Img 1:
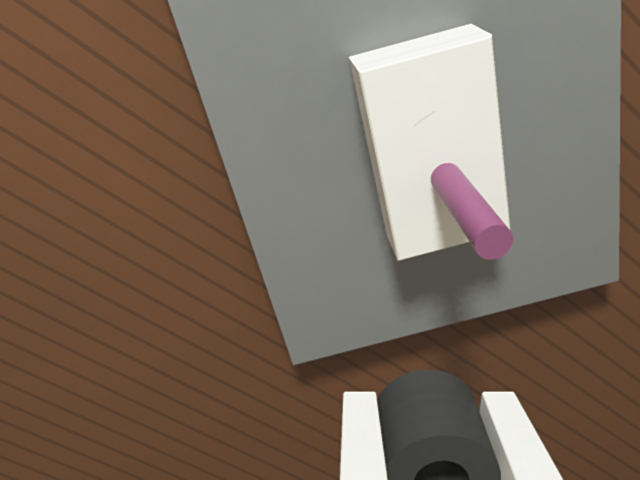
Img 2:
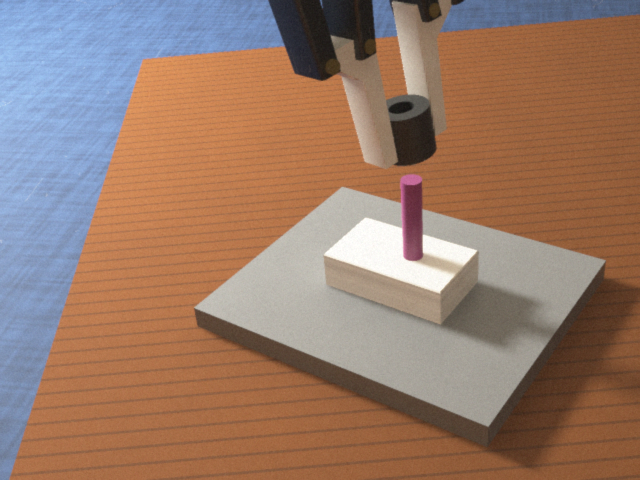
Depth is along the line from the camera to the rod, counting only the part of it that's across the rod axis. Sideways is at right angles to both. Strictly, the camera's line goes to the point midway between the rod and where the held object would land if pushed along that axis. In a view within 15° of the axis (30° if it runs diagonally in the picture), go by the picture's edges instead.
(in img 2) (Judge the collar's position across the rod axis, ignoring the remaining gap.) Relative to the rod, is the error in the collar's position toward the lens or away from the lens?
Toward the lens
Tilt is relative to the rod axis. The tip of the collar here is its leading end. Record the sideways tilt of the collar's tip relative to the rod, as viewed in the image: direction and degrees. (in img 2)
Right, 8.0°
